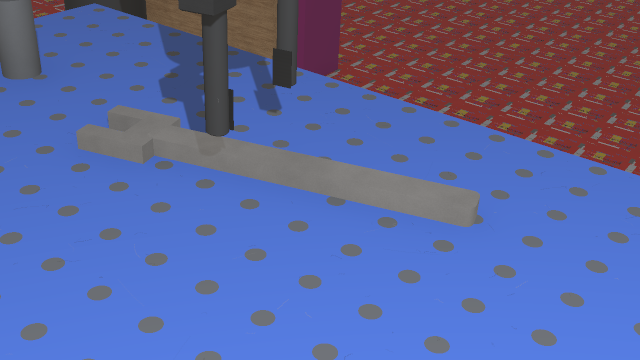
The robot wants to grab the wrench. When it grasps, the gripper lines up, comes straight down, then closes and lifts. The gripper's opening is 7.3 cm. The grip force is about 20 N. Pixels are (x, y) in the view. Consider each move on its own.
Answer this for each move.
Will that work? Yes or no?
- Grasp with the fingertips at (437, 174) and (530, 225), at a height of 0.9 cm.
No
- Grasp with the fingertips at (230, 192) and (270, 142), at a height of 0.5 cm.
Yes
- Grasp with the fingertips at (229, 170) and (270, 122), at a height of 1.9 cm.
No
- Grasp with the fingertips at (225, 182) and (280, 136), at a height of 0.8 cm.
Yes
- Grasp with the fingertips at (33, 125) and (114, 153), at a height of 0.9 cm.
No
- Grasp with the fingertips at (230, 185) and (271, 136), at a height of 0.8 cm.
Yes
